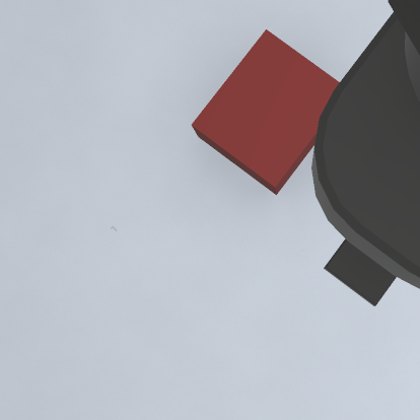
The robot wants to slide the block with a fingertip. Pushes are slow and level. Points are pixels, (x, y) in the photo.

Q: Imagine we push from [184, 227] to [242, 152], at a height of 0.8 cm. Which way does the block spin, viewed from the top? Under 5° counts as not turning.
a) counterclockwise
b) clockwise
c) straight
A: c
